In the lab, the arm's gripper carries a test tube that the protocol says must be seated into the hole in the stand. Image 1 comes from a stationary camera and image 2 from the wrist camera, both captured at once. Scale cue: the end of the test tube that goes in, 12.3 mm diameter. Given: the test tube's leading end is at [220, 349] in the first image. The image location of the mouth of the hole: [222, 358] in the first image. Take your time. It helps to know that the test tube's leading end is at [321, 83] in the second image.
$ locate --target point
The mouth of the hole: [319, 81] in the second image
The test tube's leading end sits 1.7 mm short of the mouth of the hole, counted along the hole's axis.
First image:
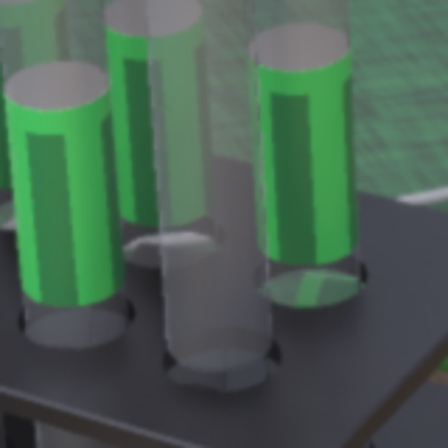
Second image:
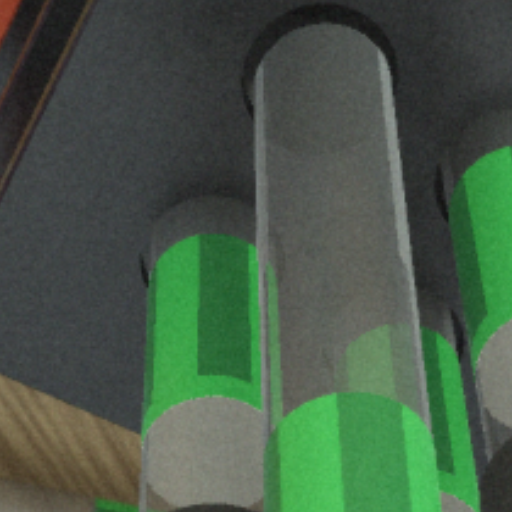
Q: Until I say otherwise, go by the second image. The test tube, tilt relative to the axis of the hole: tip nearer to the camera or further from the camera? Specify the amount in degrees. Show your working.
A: If it were straight, the test tube would be seen about 26° from end-on
It's seen about 29° from end-on
Its rear end leans 29 - 26 = 3° further from the camera, so its tip points nearer to the camera
=> 3 deg nearer

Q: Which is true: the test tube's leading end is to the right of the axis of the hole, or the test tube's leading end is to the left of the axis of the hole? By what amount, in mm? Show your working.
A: Tip at [321, 83], hole at [319, 81]
Gap along the axis ≈ 1.7 mm
Pushed straight in, it lands at [321, 74]
Its miss has a component of 1.6 px to the right
Scale that way ≈ 11.16 px/mm
Offset = 1.6 / 11.16 = 0.1 mm
=> 0.1 mm right
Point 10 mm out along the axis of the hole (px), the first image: [217, 285]
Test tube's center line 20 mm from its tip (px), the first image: [211, 195]
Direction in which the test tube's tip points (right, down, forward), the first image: [0.05, 0.94, 0.34]
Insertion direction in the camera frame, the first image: [0.05, 0.92, 0.39]
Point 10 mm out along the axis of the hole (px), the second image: [324, 135]
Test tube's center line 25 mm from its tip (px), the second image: [333, 243]
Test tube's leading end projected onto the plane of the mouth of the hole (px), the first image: [221, 361]

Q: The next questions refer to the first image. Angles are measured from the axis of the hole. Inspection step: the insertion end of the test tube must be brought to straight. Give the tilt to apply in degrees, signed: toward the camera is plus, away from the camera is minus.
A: -3°

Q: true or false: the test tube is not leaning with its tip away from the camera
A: true
